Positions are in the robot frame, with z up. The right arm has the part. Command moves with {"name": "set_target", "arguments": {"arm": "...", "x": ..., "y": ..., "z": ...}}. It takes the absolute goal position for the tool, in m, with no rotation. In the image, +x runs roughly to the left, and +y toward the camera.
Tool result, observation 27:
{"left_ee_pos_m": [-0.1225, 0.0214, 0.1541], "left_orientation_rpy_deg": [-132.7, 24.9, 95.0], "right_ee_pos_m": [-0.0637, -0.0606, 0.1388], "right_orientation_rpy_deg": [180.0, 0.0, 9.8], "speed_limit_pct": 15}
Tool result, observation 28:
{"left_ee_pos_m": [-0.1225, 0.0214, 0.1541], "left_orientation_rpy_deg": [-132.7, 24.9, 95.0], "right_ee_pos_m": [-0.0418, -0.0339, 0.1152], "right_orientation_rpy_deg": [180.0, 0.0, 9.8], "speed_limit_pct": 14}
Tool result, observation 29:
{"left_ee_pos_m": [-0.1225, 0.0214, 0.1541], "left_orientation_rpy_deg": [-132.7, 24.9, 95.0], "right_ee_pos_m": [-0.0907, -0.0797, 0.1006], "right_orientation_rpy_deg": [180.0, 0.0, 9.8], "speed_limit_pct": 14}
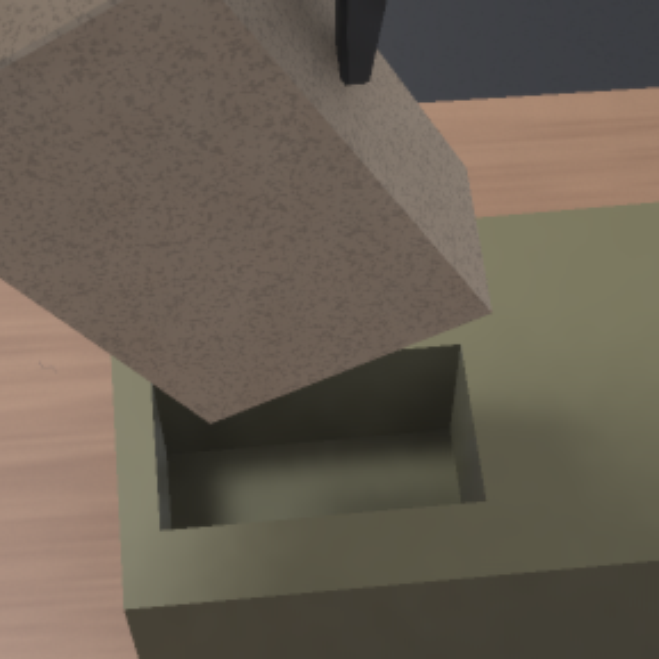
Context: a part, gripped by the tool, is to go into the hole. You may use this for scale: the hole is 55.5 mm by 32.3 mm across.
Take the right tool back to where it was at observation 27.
{"name": "set_target", "arguments": {"arm": "right", "x": -0.0637, "y": -0.0606, "z": 0.1388}}
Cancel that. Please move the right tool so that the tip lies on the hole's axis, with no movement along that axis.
{"name": "set_target", "arguments": {"arm": "right", "x": -0.0871, "y": -0.0781, "z": 0.1006}}
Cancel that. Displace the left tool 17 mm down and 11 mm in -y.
{"name": "set_target", "arguments": {"arm": "left", "x": -0.1225, "y": 0.0104, "z": 0.1371}}
